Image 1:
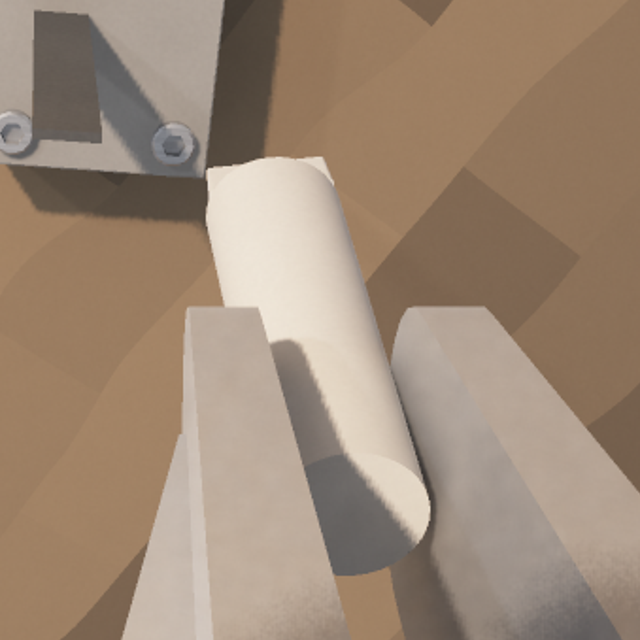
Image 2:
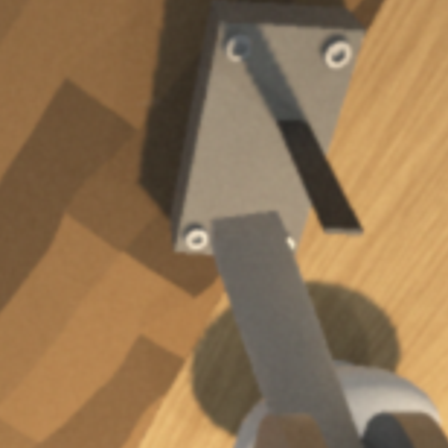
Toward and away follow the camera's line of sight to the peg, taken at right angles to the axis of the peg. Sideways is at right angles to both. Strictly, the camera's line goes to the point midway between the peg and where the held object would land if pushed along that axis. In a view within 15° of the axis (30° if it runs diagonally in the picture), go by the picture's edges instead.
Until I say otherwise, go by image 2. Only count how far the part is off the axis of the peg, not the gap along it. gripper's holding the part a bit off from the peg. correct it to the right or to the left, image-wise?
to the right
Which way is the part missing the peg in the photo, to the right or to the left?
It's missing it to the left.
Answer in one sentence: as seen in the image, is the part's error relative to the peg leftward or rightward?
Its error is leftward.
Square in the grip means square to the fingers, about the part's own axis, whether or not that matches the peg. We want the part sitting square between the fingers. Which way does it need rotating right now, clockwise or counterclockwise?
It needs rotating clockwise, by 6°.
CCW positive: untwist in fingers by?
-6°
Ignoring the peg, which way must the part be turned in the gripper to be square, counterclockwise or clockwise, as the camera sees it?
It must be turned clockwise in the gripper.
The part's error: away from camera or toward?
Toward the camera.
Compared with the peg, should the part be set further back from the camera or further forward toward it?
Further back
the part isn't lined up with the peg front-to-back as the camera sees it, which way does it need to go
back, away from the camera
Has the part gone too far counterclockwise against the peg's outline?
Yes
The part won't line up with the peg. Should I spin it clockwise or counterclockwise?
Spin it 11° clockwise.
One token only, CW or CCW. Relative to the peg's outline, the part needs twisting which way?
CW
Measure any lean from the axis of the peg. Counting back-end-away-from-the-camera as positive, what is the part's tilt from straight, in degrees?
6 degrees
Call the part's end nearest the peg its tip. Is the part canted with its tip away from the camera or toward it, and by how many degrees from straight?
Tip toward the camera, 6°
